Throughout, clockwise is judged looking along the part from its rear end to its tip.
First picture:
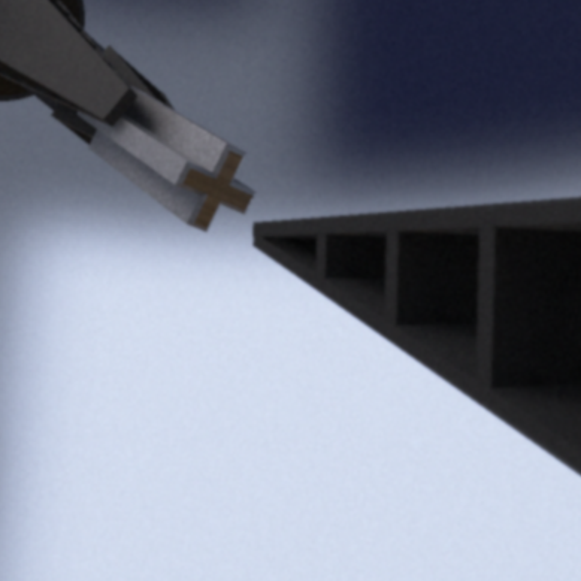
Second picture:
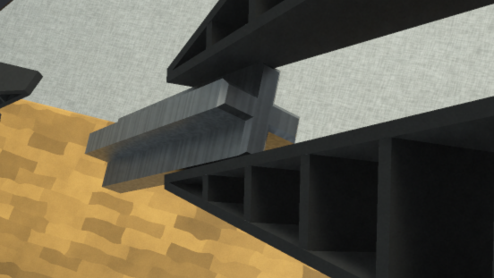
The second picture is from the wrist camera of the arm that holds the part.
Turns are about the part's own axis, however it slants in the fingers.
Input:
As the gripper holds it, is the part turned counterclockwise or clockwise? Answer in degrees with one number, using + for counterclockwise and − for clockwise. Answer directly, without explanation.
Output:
-14
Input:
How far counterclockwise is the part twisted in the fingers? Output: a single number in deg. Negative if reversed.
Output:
-14
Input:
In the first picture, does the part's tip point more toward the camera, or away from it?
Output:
toward
